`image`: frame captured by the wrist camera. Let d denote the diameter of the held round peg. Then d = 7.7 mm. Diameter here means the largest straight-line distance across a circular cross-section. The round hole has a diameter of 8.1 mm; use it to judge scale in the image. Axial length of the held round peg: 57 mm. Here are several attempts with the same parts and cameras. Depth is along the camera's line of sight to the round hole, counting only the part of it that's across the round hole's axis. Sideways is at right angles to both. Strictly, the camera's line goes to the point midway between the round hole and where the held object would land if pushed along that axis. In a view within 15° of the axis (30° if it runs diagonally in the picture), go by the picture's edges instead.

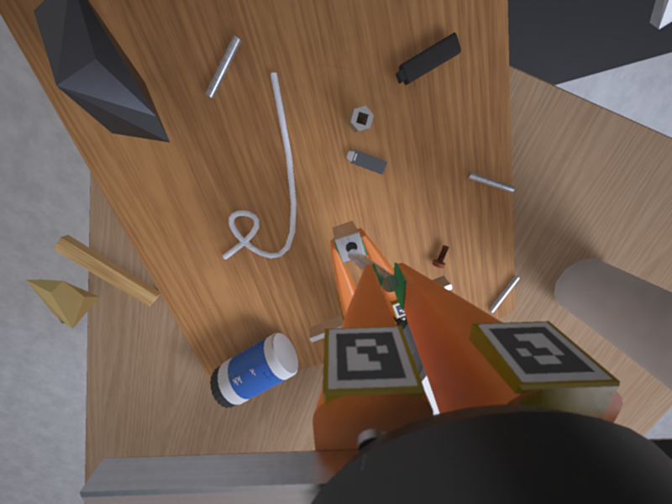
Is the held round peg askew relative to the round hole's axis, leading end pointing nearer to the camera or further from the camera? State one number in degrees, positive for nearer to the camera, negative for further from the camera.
-5

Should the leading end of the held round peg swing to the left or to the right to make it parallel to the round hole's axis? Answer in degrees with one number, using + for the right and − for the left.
11
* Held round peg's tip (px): (353, 255)

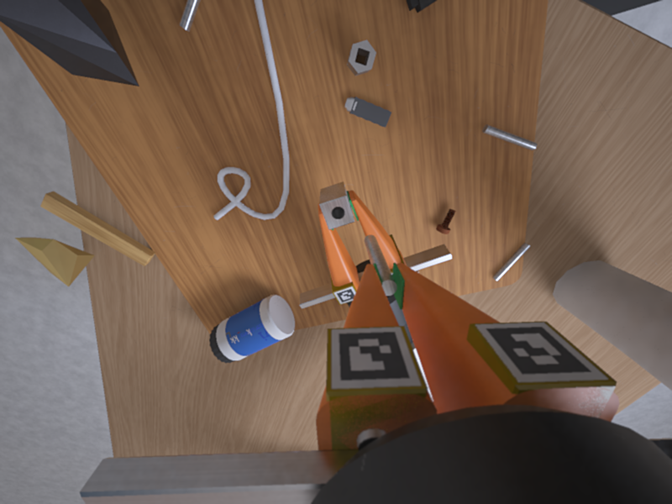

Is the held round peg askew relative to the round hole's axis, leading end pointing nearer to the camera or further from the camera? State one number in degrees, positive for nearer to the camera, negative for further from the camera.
-6
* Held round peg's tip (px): (370, 240)

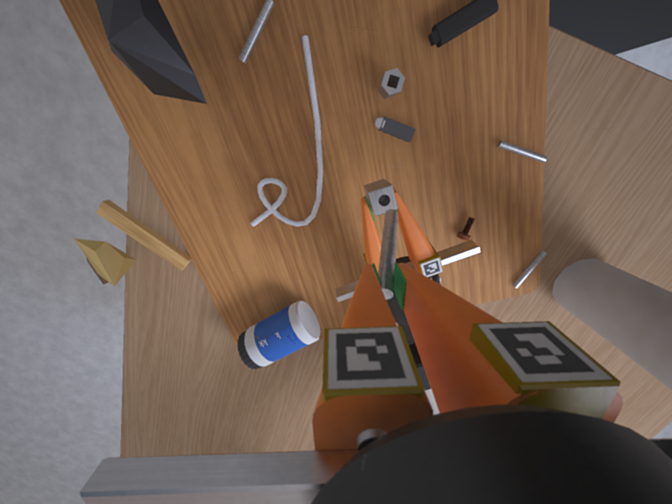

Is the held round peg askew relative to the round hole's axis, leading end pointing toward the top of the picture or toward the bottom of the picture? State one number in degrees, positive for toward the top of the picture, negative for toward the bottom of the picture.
23

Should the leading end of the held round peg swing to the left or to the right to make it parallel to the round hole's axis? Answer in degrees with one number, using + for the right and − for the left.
-12
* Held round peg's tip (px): (391, 214)

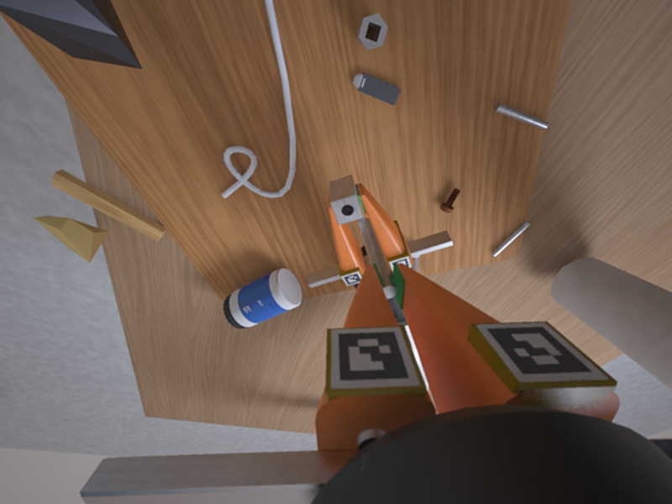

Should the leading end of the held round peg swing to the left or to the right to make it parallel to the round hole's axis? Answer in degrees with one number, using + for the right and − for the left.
4
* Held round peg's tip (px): (364, 223)

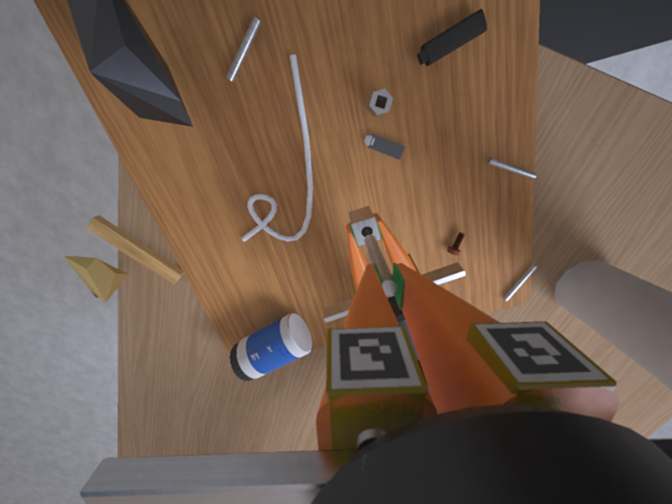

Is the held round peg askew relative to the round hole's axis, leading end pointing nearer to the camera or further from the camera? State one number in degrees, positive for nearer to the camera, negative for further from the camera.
0

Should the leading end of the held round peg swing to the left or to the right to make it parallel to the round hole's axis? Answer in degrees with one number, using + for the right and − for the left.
0
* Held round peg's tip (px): (370, 240)
